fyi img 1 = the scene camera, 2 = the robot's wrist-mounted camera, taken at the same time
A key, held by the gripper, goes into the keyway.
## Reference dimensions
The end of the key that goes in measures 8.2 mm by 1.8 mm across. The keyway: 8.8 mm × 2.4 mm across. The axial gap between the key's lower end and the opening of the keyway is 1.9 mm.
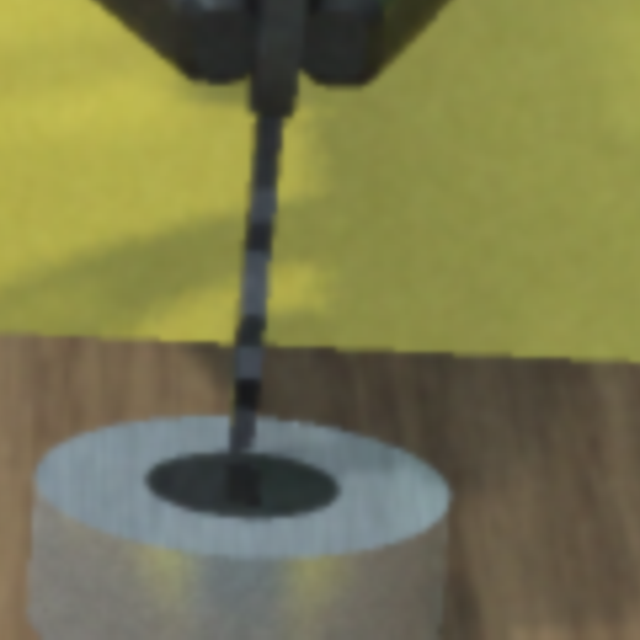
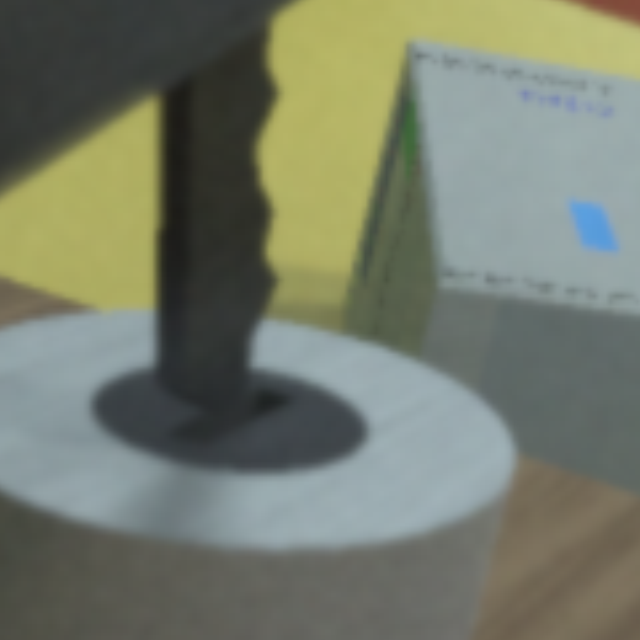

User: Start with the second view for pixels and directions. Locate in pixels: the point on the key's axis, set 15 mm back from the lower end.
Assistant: (225, 142)
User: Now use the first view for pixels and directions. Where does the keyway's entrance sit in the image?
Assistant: (242, 485)
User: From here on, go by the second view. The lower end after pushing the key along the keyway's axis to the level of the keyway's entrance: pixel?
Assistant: (211, 430)
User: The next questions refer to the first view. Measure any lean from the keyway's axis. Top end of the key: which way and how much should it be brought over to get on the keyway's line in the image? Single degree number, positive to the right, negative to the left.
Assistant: -2°
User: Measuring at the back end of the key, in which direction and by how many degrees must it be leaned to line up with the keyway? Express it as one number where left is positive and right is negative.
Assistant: +2°
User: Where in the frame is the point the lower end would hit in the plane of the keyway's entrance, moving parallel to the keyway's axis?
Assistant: (238, 474)
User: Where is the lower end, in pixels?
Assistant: (240, 449)
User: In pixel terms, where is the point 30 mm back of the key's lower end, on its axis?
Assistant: (277, 35)
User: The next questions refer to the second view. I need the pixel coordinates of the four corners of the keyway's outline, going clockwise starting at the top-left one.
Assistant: (163, 433), (259, 387), (297, 400), (204, 447)
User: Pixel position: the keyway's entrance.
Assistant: (233, 416)
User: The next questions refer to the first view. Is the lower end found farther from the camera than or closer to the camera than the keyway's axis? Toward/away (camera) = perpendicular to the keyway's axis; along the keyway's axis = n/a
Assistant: farther
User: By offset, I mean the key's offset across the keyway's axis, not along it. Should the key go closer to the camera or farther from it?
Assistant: Closer
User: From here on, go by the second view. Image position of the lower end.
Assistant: (219, 396)
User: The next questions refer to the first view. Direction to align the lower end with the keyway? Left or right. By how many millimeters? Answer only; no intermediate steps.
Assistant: right, 0.3 mm
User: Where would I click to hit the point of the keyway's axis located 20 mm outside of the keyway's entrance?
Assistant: (258, 219)
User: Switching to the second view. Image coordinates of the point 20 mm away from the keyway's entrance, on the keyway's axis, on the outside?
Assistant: (319, 58)
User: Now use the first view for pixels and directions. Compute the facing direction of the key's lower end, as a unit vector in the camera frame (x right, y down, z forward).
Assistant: [-0.09, 0.99, -0.10]
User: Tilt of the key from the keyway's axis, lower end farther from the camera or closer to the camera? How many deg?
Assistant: closer, 16 deg
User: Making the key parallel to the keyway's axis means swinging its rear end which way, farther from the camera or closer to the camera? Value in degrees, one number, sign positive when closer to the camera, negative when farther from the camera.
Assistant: +16
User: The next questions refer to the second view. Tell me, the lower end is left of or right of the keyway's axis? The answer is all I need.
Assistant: left
